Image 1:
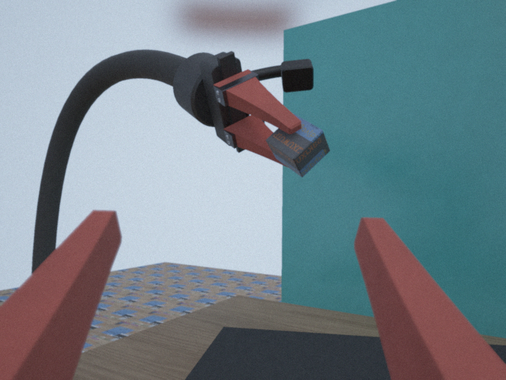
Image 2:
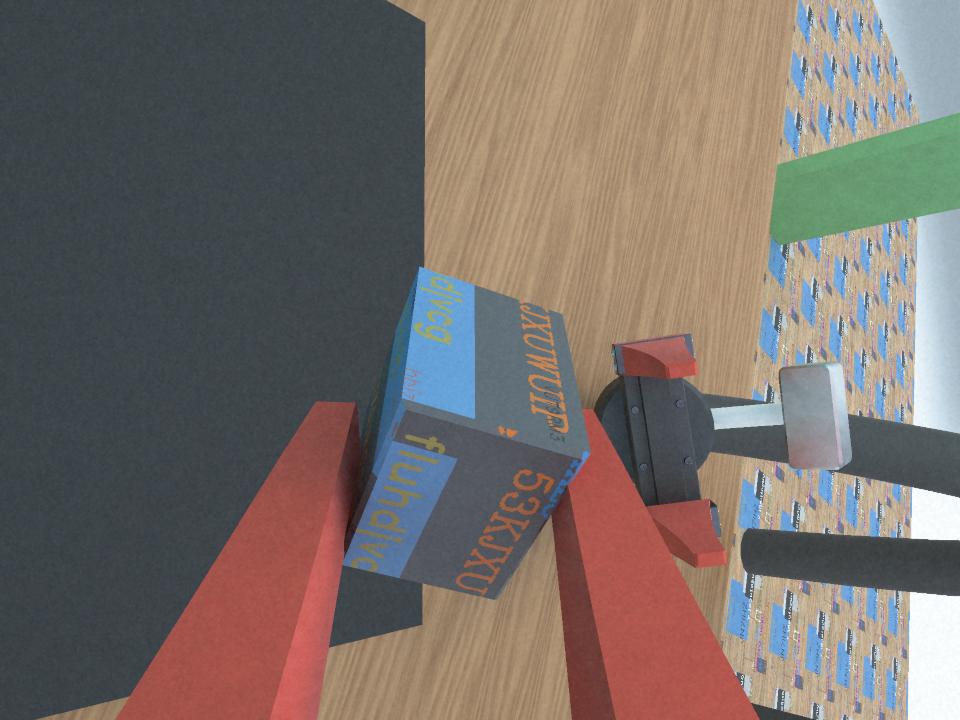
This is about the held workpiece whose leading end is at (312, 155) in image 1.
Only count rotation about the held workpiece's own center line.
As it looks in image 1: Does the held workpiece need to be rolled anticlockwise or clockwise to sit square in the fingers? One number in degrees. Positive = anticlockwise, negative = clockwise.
-18
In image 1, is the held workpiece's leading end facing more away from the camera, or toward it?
Toward
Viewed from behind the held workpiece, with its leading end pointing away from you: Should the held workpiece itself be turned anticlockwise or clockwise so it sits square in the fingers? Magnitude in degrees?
18° anticlockwise
